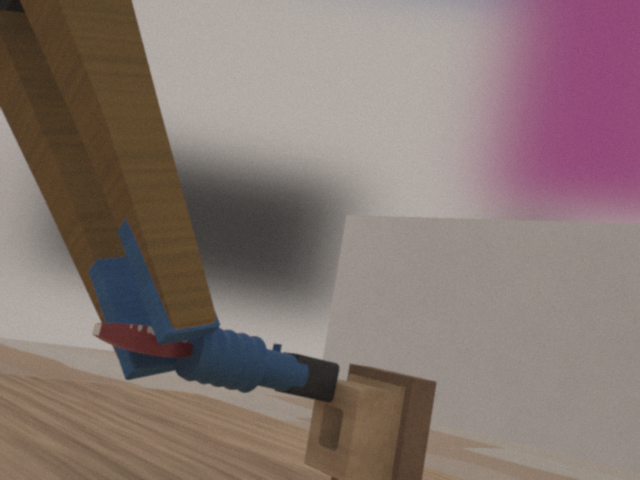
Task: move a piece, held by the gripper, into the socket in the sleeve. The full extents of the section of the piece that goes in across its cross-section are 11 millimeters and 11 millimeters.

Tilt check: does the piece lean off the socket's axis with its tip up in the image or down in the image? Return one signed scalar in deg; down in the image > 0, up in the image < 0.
+4.3

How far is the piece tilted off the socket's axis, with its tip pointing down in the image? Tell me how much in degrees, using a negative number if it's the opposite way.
+4.3

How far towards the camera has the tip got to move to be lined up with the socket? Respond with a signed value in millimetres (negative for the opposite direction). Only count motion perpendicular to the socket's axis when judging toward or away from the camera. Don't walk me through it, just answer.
+3.5

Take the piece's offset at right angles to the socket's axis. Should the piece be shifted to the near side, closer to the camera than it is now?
Yes

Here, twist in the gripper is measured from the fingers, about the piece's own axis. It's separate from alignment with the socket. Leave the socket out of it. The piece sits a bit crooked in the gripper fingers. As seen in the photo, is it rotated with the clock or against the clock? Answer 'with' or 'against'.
with

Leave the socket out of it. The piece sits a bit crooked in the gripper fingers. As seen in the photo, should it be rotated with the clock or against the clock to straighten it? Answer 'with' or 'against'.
against
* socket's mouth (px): (330, 427)
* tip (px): (327, 382)
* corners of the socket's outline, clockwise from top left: (324, 403), (343, 410), (337, 452), (317, 444)
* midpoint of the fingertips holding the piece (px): (172, 353)
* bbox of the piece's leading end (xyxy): [314, 362, 340, 402]
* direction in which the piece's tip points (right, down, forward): [0.85, 0.27, 0.46]
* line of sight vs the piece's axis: 60.4 degrees
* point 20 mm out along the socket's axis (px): (265, 420)
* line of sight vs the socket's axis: 61.0 degrees

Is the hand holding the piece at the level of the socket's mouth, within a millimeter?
yes
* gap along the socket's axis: 0.8 mm
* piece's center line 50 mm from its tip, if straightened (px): (156, 358)
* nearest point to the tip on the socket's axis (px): (328, 427)
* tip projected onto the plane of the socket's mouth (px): (330, 382)
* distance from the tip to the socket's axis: 12.7 mm
